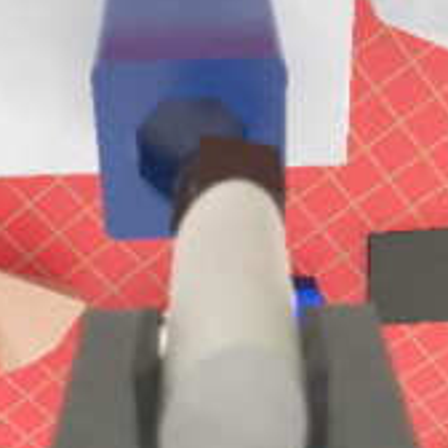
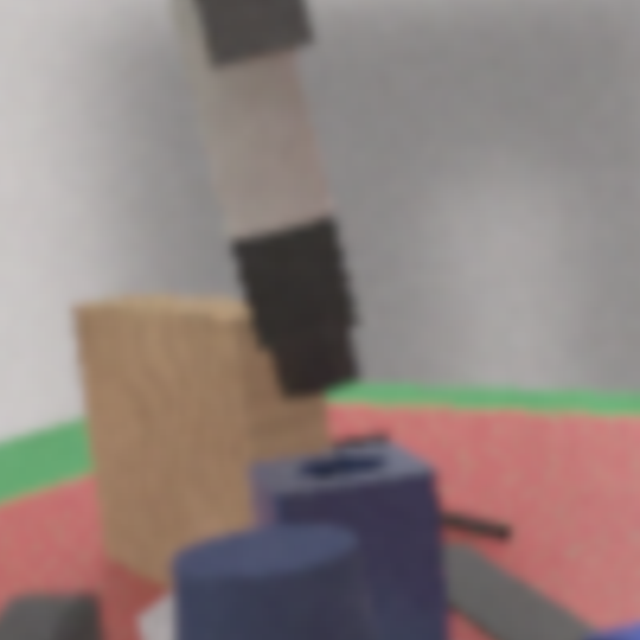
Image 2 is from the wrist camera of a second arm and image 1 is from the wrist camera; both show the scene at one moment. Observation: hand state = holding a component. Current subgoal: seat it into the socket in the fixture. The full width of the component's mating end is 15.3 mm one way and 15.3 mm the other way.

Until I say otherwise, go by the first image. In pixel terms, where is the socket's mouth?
(192, 153)

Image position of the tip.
(227, 187)

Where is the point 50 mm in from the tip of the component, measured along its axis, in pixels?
(229, 320)

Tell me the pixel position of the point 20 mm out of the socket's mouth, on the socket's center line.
(193, 209)

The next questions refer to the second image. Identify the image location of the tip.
(321, 387)

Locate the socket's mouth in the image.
(338, 466)

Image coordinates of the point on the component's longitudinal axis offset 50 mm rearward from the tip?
(256, 124)

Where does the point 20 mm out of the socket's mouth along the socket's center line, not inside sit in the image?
(327, 358)

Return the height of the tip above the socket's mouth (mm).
14.2 mm

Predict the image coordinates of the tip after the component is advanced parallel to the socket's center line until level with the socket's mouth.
(329, 461)

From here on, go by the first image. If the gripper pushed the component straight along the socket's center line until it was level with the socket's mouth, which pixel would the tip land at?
(224, 149)

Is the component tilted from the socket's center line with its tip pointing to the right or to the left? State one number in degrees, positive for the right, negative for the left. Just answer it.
1

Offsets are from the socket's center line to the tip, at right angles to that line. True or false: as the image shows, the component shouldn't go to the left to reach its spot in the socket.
False

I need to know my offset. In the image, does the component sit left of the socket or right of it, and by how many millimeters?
Right of it, 5.1 mm

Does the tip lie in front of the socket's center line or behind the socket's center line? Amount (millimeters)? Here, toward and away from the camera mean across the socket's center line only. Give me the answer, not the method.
in front, 0.5 mm

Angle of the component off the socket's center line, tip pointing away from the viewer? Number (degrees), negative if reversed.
9

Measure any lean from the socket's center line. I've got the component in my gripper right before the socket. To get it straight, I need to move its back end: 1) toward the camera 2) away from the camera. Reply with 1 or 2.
2
